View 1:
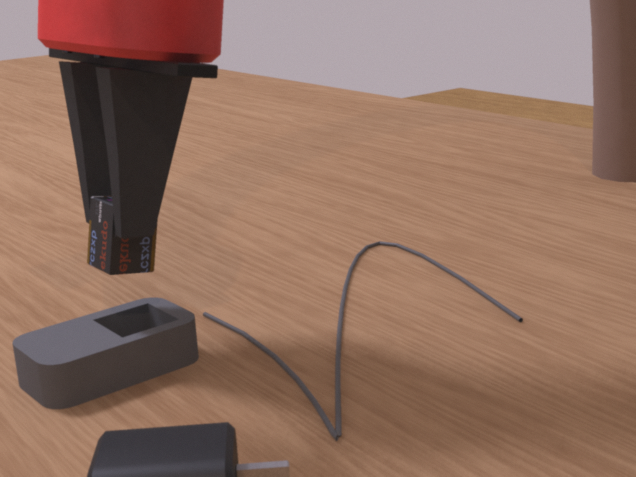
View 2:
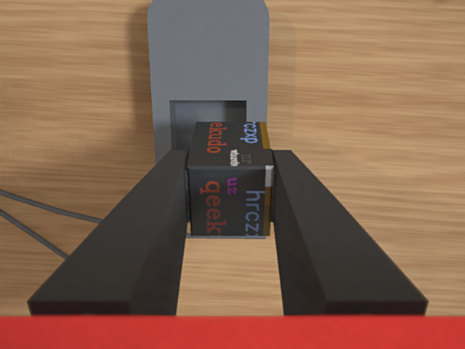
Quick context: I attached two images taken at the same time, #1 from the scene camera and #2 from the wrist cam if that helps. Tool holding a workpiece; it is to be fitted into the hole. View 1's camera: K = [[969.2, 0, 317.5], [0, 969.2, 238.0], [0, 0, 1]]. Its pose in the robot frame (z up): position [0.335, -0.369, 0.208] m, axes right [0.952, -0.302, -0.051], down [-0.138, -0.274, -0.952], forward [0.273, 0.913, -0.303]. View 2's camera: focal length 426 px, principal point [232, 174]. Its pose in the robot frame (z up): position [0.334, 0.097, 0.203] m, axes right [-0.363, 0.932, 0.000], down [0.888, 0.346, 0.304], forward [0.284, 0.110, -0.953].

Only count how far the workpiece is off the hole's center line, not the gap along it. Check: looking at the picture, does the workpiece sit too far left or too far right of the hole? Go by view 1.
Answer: Too far left
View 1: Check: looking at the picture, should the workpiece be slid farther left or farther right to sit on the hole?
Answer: Farther right
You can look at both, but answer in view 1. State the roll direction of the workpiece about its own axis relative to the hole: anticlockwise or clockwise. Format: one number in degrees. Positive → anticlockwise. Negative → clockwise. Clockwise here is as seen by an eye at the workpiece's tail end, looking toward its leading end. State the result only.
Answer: 0
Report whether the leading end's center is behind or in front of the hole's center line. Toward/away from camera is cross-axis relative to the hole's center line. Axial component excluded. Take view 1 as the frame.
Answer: Behind
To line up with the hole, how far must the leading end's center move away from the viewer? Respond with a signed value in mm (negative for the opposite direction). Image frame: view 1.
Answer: -8.5
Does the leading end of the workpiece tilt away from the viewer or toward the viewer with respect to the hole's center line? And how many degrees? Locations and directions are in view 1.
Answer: Toward, 5°
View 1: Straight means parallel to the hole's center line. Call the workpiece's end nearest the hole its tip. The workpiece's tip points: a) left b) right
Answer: a
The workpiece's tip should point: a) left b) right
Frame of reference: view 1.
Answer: b
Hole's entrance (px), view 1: [135, 319]
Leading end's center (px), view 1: [120, 268]
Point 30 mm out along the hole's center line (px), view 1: [129, 264]
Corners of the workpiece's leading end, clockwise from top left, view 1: [88, 264], [129, 261], [152, 272], [110, 275]
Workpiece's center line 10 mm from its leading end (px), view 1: [121, 249]
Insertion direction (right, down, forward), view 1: [0.05, 0.95, 0.30]
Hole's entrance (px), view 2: [208, 138]
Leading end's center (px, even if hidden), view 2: [230, 152]
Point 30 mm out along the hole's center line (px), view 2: [204, 156]
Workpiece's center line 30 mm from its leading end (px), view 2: [230, 194]
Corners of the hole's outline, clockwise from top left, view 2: [169, 100], [246, 100], [245, 174], [172, 174]
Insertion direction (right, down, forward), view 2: [0.00, -0.30, 0.95]
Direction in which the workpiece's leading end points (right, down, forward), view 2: [0.00, -0.48, 0.88]
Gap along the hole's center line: 25.7 mm
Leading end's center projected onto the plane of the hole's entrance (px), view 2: [231, 137]
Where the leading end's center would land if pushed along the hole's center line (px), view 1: [125, 314]
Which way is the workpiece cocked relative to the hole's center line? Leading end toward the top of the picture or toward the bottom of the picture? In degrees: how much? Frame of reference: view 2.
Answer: Up, 11°
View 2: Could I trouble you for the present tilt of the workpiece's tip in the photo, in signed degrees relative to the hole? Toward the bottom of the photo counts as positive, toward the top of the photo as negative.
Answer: -11°
